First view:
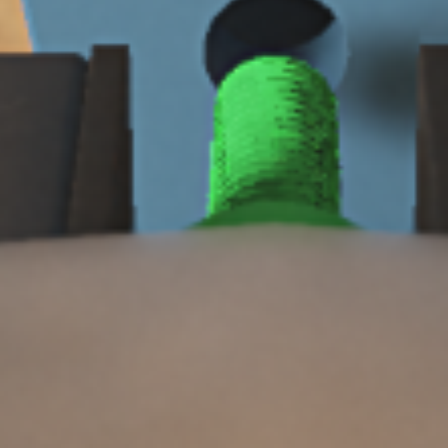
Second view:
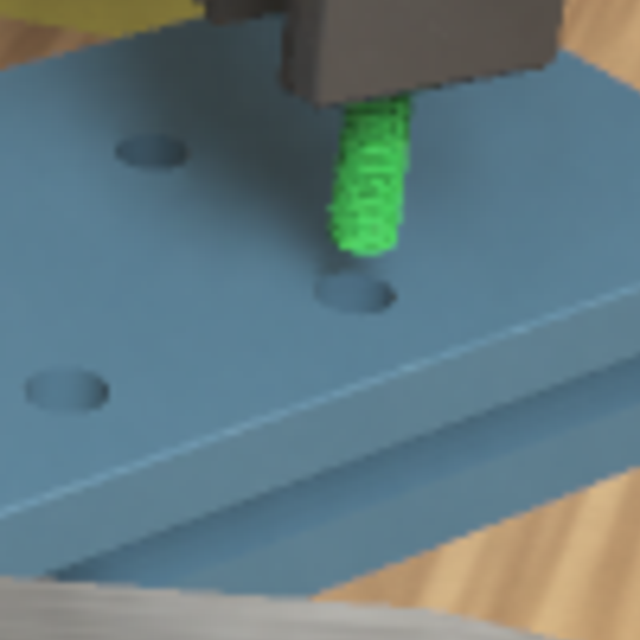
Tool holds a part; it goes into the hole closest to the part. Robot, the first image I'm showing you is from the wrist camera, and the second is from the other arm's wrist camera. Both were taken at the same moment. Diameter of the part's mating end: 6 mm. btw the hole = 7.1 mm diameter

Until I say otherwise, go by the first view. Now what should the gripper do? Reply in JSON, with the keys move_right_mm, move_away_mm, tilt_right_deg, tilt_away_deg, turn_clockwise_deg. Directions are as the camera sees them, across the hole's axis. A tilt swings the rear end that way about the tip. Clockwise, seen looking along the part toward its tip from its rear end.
{"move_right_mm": 0.0, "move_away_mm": -0.2, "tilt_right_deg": 0, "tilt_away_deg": 0, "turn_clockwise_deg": 0}
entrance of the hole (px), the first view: (275, 52)
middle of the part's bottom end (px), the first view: (275, 109)
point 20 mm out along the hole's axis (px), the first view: (275, 259)
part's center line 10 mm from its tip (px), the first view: (275, 213)
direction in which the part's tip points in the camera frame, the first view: [0.00, -0.48, 0.88]
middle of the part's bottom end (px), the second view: (362, 237)
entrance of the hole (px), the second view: (354, 293)
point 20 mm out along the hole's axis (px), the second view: (377, 86)
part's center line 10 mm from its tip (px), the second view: (374, 133)
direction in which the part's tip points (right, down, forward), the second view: [-0.03, 0.82, 0.58]
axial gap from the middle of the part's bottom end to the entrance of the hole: 0.6 cm
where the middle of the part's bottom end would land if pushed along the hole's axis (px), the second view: (356, 293)
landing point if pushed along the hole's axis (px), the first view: (275, 56)

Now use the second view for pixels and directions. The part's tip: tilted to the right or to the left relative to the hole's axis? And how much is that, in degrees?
0°
